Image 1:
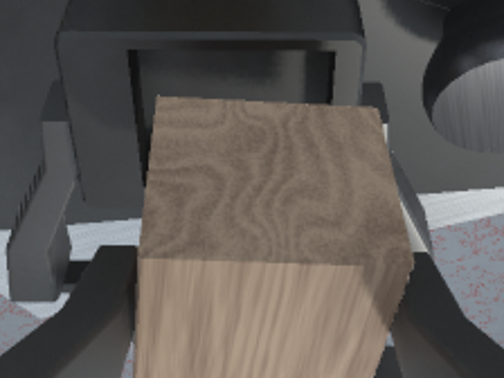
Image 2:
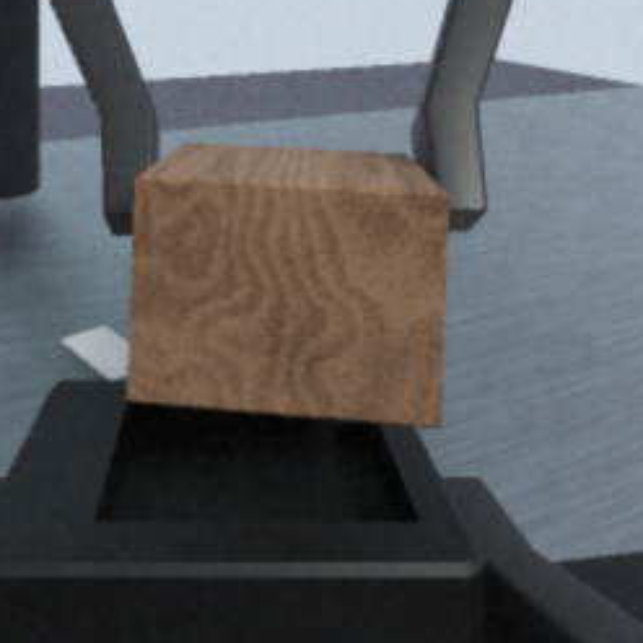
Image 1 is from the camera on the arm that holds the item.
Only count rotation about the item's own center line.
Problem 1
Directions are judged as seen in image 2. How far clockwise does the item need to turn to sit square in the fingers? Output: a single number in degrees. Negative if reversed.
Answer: -6
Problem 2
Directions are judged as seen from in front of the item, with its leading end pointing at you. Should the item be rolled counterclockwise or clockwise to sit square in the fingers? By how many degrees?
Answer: 6° clockwise
